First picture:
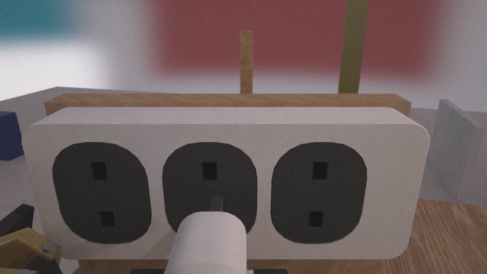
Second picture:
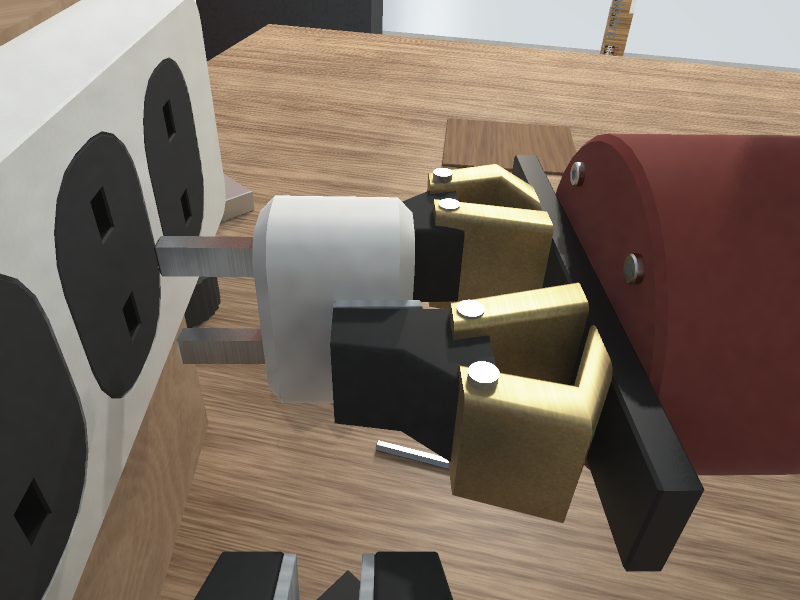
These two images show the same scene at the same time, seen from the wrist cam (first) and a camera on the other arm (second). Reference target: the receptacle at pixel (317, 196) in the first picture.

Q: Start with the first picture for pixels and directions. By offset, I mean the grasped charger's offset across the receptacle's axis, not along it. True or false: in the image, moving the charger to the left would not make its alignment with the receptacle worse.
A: False

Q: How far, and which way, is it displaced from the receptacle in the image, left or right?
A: 40.7 mm left

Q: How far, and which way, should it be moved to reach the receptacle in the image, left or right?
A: 40.7 mm right

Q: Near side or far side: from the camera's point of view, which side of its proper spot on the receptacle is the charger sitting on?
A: Far side

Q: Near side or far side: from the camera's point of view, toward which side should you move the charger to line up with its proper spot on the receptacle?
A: Near side

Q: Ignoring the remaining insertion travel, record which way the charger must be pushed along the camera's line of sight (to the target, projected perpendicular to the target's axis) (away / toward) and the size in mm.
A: Toward, 4.8 mm
